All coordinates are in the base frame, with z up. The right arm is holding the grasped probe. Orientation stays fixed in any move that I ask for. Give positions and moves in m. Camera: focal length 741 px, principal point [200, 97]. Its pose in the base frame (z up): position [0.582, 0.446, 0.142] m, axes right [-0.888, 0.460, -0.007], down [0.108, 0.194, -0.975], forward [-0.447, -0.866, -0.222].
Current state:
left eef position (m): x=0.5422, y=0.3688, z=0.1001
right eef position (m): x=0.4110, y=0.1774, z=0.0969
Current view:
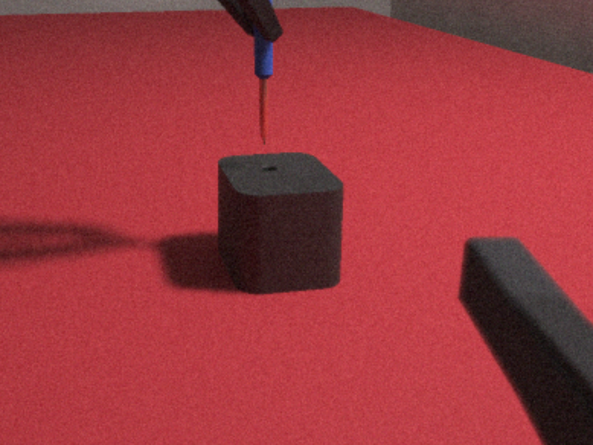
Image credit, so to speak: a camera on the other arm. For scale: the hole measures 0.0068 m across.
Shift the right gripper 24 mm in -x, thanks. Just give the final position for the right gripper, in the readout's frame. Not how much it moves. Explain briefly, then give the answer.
Now at x=0.4110, y=0.1774, z=0.0969
Move by x=-0.0240, y=0.0000, z=0.0000
x: 0.4110 - 0.0240 = 0.3870
y: 0.1774 + 0.0000 = 0.1774
z: 0.0969 + 0.0000 = 0.0969
Final answer: x=0.3870, y=0.1774, z=0.0969
